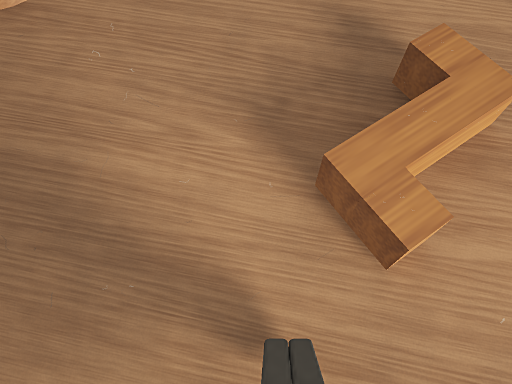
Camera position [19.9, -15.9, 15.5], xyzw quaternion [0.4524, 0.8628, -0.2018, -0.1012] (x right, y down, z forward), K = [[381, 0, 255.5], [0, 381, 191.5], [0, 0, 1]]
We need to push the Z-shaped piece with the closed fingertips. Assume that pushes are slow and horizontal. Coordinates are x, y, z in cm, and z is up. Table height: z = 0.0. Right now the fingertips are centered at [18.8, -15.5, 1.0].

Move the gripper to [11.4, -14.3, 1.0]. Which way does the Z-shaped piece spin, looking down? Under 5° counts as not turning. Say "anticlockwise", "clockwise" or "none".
anticlockwise
